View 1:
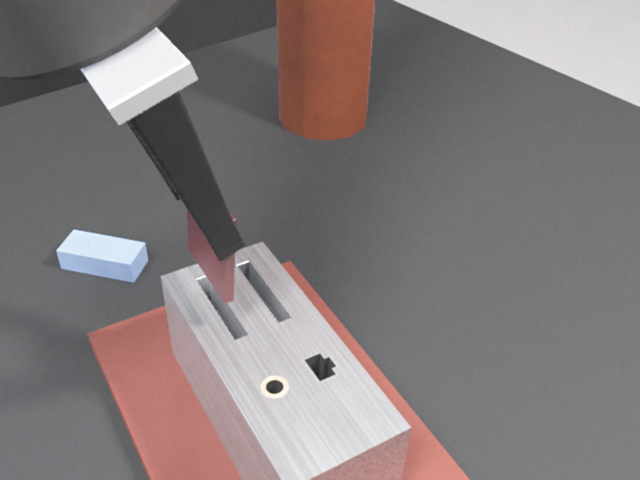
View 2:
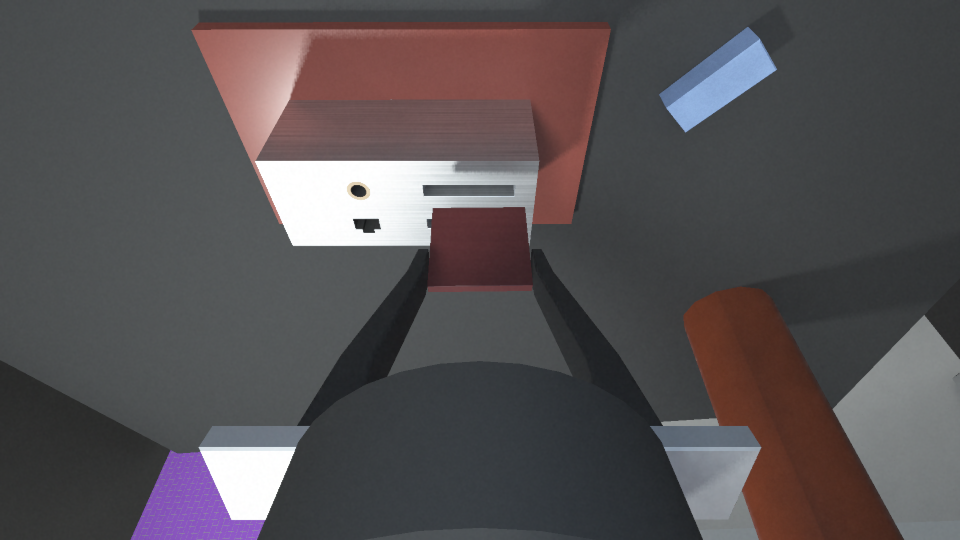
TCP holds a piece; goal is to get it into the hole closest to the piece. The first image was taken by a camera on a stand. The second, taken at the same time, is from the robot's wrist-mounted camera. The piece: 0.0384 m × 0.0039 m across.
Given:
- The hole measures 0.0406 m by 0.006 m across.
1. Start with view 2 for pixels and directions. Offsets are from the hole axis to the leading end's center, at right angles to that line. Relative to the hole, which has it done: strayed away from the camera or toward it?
toward

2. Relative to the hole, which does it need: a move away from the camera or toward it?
away

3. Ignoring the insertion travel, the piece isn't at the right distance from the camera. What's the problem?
It's too close to the camera.

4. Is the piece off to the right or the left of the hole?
It's off to the right.

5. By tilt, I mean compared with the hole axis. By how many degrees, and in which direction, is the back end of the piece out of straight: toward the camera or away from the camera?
5°, away from the camera

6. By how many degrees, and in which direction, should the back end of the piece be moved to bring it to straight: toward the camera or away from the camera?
5°, toward the camera
